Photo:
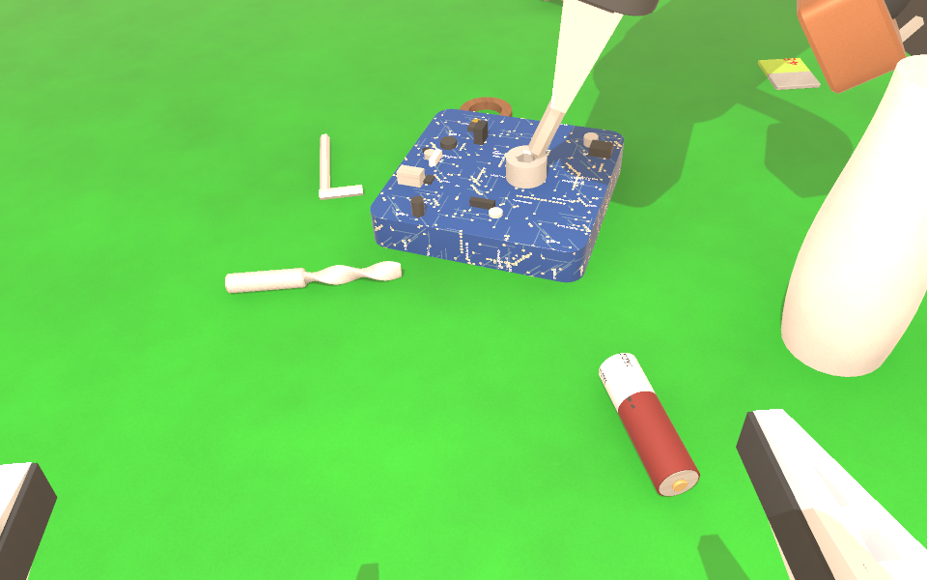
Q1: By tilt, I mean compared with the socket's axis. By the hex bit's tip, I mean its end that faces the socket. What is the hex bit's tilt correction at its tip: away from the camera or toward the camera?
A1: The tip needs 4° toward the camera.

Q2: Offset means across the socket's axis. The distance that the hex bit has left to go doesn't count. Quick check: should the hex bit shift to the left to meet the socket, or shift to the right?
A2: It should shift to the left.

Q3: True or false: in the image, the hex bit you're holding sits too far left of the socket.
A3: False

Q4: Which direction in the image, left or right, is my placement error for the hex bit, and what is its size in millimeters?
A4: Right, 4.2 mm

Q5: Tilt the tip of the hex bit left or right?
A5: Right
